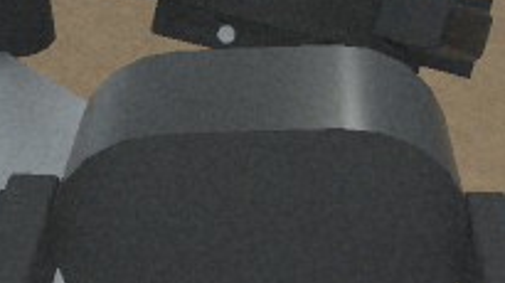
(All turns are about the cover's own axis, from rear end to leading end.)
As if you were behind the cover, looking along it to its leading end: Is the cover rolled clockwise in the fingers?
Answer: No
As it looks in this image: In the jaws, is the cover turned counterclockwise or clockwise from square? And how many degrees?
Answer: Counterclockwise, 4.8°
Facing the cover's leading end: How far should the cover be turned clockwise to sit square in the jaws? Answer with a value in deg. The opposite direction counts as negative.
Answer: -4.8
